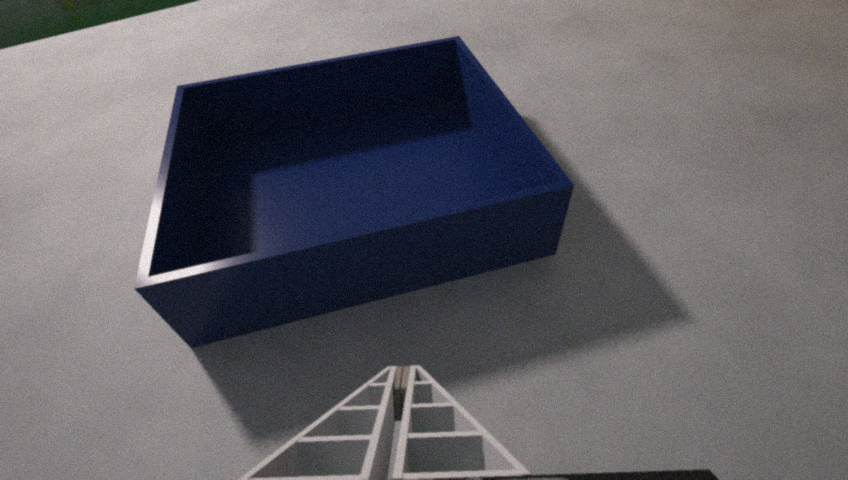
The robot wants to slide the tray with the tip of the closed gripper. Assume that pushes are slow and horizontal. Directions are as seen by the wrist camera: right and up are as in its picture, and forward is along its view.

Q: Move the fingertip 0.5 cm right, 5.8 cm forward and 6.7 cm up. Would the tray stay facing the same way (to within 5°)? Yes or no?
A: No
